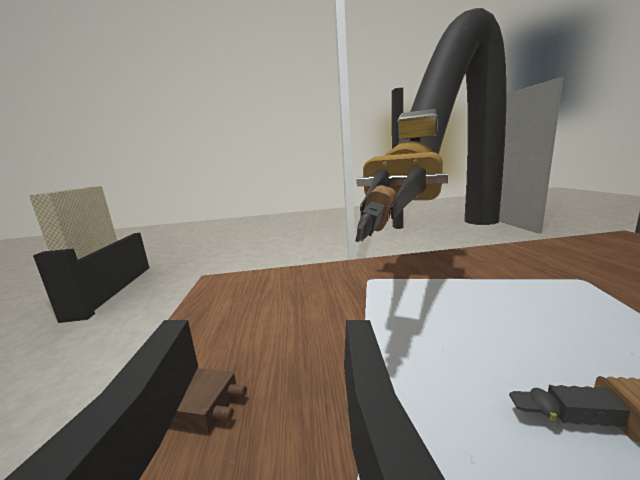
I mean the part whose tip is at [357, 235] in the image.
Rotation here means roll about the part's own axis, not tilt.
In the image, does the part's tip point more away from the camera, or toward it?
toward

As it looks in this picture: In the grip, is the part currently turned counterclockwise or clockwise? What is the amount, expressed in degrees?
clockwise, 18°

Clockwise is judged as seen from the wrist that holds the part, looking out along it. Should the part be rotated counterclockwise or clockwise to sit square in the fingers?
clockwise
